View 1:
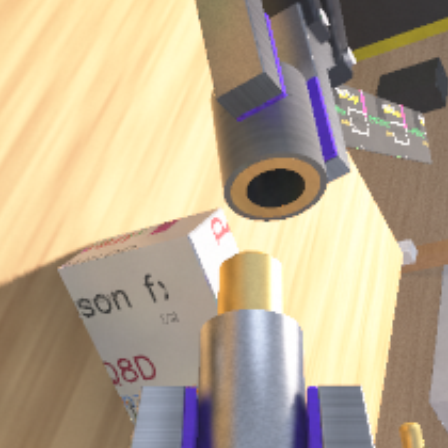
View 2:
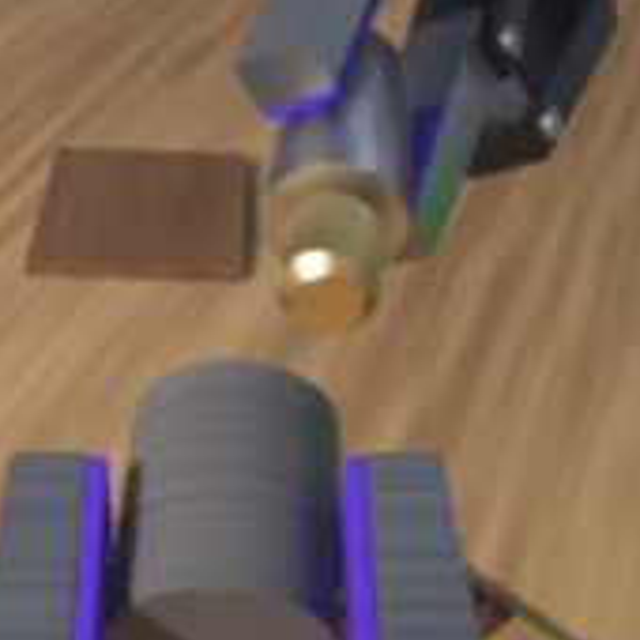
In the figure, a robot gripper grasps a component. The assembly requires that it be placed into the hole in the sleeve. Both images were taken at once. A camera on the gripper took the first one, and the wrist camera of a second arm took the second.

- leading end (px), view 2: (326, 303)
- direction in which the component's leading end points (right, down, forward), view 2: [-0.11, 0.63, -0.77]
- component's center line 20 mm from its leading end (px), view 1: (251, 368)
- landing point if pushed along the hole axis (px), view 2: (325, 455)
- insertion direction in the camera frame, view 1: [-0.13, -0.85, 0.51]
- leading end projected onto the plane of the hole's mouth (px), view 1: (237, 172)

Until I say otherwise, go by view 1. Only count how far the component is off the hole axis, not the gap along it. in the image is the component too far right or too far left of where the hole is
too far left

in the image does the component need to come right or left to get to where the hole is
right
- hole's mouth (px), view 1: (275, 188)

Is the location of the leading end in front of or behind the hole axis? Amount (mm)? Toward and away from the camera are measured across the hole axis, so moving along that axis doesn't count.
6.4 mm in front

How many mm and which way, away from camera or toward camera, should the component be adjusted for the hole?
6.4 mm away from the camera.
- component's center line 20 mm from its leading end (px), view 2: (336, 193)
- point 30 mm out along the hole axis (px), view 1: (300, 325)
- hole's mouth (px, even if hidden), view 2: (235, 429)
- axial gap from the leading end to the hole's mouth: 20.2 mm
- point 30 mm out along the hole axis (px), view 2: (250, 214)
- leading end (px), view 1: (250, 263)

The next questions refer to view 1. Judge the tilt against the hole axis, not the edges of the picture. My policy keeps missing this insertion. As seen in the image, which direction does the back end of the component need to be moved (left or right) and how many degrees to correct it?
Right, 7 degrees

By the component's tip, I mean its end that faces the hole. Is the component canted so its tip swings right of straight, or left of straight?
Right

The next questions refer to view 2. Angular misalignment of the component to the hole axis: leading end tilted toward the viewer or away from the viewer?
toward

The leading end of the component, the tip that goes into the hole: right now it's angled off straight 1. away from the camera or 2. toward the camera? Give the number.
2

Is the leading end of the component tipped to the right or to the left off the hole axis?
left
